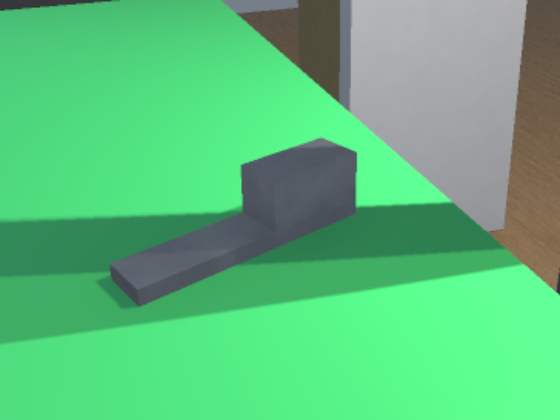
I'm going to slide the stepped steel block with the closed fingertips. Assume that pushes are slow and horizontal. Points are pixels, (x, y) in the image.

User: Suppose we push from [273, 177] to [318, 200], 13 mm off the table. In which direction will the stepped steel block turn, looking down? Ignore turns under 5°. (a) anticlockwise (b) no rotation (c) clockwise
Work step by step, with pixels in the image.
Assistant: In the image, it goes mostly right.
The center of mass is at [274, 205]. Projected to the push's height, it's at [275, 213].
The push's line passes above the center of mass.
Pushing right, above the center of mass, turns it clockwise.
Answer: c
